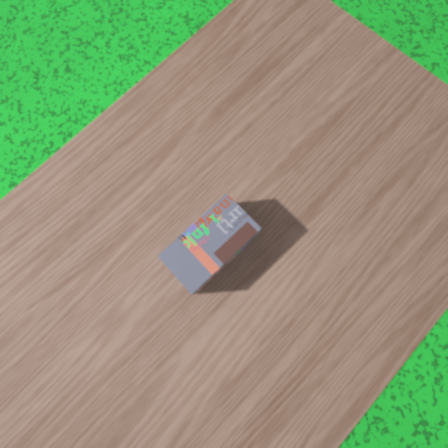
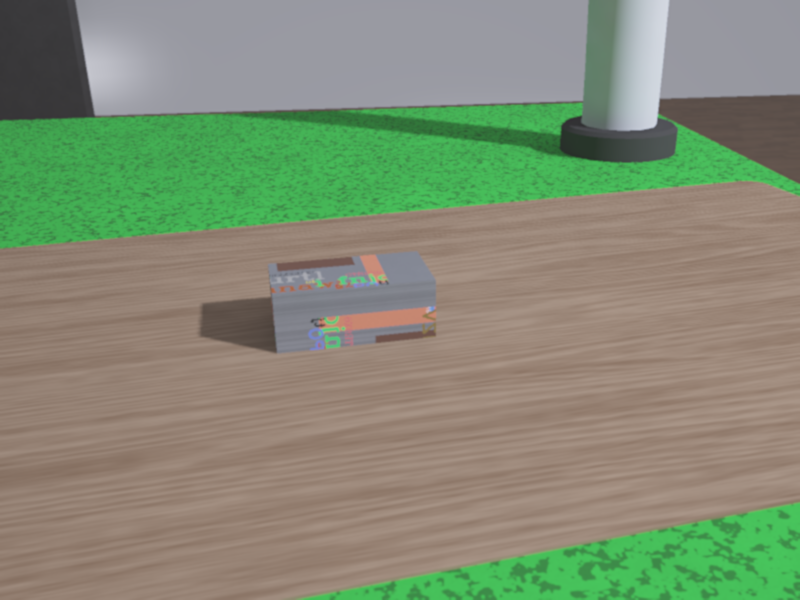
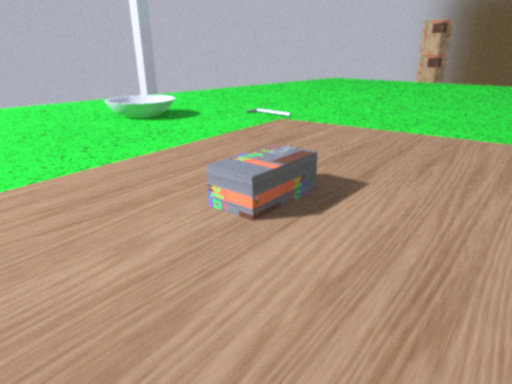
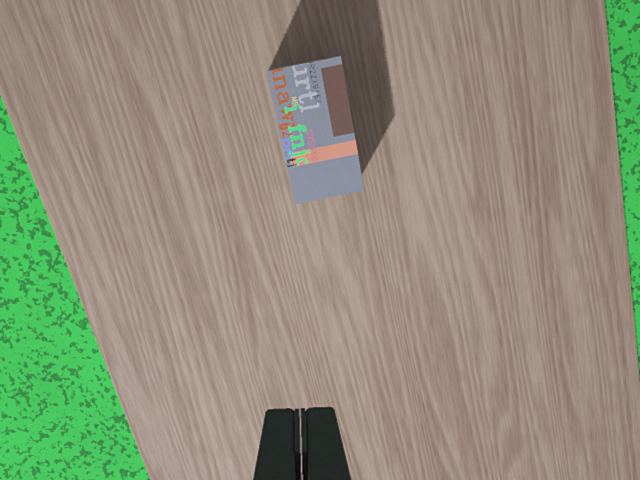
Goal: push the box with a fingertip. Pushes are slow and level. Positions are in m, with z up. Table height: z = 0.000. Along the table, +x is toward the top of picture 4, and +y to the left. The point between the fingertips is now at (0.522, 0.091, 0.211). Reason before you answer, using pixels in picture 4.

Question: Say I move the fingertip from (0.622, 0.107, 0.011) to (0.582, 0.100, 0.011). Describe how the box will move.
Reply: Center of mass: (316, 129)
Path: (257, 2) to (275, 90)
Looking along the push, its line passes 0.016 m right of the center of mass.
Pushing on the right turns it counterclockwise.
Answer: It slides, and turns counterclockwise by about 10° (seen from above).
